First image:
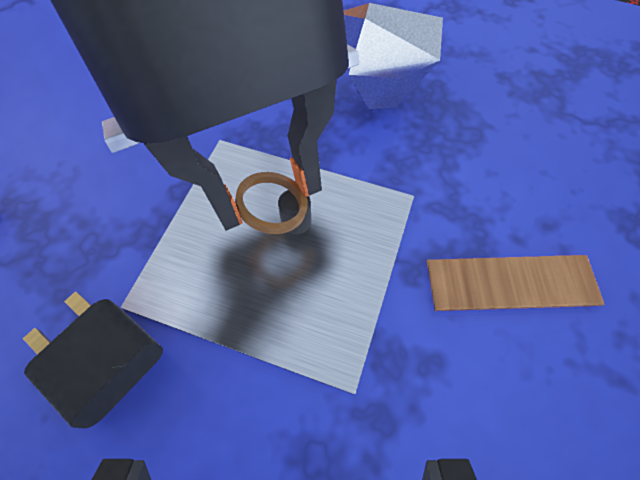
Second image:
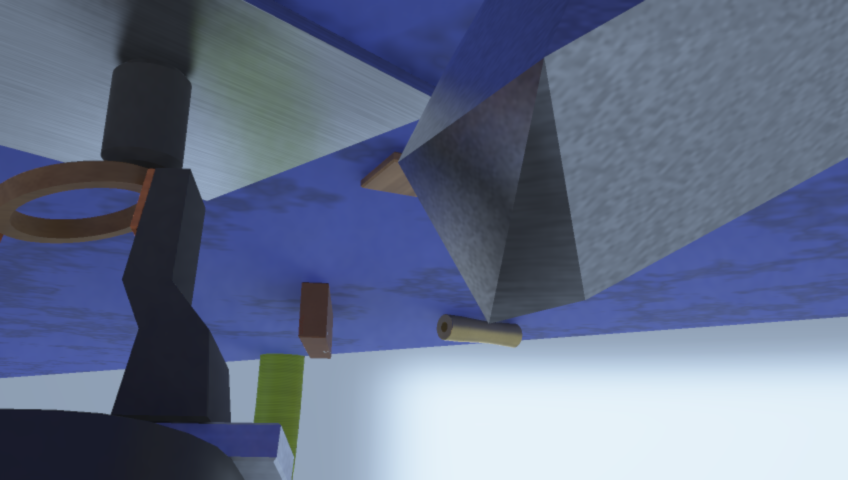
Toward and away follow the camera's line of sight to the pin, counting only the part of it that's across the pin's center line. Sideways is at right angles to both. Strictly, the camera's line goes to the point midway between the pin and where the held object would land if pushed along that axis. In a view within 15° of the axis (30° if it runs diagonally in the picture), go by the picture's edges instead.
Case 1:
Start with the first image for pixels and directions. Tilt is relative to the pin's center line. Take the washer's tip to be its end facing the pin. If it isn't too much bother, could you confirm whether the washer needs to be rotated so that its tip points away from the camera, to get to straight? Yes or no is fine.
Yes
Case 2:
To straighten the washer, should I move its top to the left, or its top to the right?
Top to the left
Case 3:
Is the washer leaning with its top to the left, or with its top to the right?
Top to the right
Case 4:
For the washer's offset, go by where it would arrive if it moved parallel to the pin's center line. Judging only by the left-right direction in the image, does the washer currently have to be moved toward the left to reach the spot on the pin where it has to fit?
No
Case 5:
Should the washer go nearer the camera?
No
